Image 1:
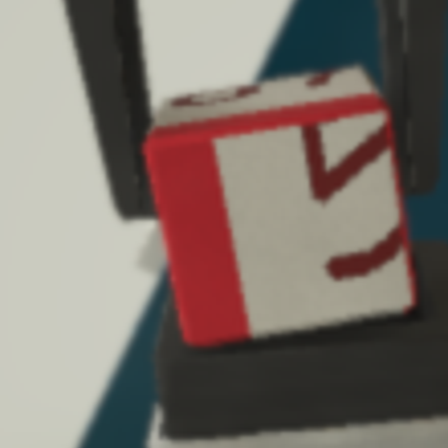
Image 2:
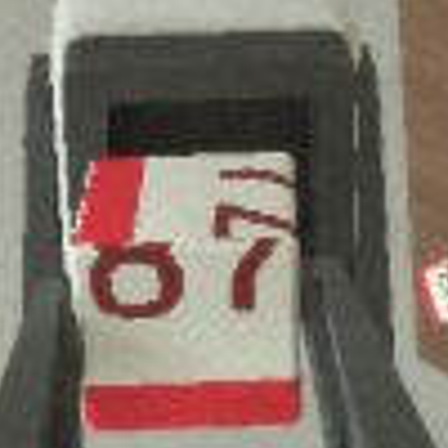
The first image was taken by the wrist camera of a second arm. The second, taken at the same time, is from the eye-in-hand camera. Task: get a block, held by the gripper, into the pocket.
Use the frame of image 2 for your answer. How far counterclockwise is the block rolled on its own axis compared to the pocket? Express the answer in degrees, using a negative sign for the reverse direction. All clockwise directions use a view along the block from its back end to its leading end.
2

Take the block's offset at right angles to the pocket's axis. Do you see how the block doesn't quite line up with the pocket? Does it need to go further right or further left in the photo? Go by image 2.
It needs to go further right.

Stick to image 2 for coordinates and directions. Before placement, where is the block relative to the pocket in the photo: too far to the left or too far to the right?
It's too far to the left.

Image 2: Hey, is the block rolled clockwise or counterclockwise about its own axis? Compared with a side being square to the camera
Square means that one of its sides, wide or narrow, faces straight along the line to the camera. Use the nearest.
counterclockwise

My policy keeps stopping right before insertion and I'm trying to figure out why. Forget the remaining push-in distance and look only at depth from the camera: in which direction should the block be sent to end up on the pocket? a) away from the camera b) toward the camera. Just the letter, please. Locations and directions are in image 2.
b

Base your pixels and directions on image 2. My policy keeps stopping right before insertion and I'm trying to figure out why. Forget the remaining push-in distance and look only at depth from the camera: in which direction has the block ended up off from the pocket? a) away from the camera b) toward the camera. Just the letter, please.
a

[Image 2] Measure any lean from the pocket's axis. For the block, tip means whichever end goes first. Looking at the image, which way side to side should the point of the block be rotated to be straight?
Left

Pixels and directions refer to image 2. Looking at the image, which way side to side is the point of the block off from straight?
Right

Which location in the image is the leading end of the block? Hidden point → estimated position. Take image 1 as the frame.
x=297, y=294

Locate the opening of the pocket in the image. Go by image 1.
x=317, y=292

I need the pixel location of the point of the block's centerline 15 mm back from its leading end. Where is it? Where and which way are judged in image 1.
x=272, y=152

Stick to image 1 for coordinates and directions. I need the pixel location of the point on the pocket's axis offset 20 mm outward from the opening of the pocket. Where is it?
x=300, y=105

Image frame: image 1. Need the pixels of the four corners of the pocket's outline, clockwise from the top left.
x=211, y=268, x=415, y=250, x=439, y=320, x=200, y=341

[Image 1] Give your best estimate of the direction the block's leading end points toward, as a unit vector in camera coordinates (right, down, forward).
[0.14, 0.93, 0.34]

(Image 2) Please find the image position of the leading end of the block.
x=196, y=241

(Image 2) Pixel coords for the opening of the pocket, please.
x=213, y=194

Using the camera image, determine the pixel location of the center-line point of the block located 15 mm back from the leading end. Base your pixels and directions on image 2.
x=191, y=313

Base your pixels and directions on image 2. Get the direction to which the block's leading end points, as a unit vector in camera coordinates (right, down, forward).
[-0.04, -0.40, 0.92]

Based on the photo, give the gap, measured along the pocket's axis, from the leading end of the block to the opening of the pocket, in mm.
1.6 mm

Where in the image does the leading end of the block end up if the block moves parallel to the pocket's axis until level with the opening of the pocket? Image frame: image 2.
x=196, y=234

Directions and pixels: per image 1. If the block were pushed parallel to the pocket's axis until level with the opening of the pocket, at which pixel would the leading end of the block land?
x=299, y=309

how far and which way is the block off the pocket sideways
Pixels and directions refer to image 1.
2.0 mm left

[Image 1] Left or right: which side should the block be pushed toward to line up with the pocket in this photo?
right
